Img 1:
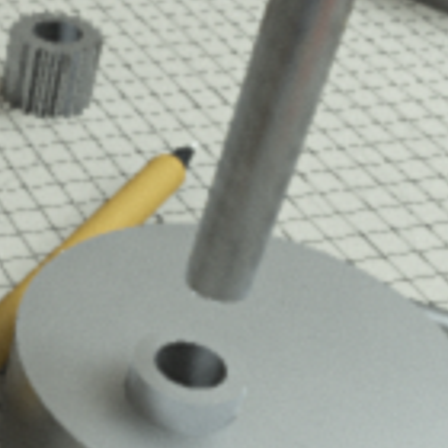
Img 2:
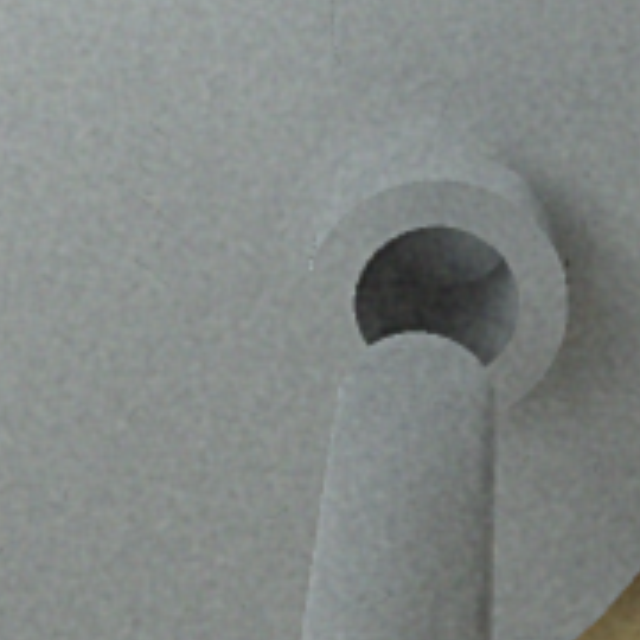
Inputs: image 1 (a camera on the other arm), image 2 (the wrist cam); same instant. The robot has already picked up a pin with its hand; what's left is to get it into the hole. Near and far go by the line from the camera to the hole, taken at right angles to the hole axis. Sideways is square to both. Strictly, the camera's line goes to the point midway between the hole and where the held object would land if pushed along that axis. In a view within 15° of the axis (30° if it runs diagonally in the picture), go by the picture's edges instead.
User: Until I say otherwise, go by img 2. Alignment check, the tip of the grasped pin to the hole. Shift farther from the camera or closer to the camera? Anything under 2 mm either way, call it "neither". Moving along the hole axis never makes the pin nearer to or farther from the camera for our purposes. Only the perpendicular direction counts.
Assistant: neither
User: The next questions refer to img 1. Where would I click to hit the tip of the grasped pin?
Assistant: (216, 284)
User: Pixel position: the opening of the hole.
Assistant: (190, 364)
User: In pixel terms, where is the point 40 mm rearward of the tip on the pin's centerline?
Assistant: (294, 50)
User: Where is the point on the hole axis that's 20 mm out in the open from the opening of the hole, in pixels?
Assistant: (222, 268)
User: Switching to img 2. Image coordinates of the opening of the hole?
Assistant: (436, 304)
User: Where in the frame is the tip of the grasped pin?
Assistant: (416, 402)
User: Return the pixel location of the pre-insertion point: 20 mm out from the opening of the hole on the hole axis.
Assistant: (429, 420)
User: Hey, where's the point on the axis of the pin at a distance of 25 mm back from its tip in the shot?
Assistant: (402, 580)
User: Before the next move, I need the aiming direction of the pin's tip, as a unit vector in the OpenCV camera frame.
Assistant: [0.00, -0.23, 0.97]
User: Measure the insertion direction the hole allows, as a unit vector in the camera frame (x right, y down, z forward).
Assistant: [0.00, -0.24, 0.97]
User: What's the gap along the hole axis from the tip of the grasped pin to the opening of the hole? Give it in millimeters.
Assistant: 15.9 mm
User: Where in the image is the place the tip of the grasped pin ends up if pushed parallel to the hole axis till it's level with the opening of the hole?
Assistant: (423, 312)
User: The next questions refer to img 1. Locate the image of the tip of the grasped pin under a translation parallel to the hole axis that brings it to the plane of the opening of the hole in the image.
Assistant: (192, 360)
